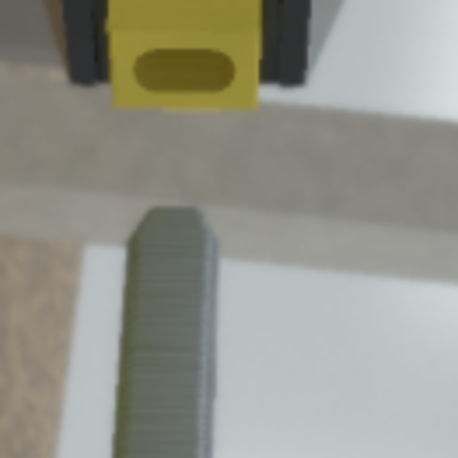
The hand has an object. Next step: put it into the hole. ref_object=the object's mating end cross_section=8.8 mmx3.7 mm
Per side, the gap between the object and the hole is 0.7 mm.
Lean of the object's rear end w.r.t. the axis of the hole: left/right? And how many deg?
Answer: 0.0°
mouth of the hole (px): (184, 71)
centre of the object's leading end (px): (175, 214)
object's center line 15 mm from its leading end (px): (168, 338)
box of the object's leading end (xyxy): [147, 205, 203, 223]
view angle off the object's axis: 44.1°
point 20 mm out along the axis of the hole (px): (176, 220)
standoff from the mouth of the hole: 0.0193 m
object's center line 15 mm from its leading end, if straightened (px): (168, 338)
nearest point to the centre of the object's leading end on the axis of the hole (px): (176, 214)
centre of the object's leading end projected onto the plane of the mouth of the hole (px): (182, 71)
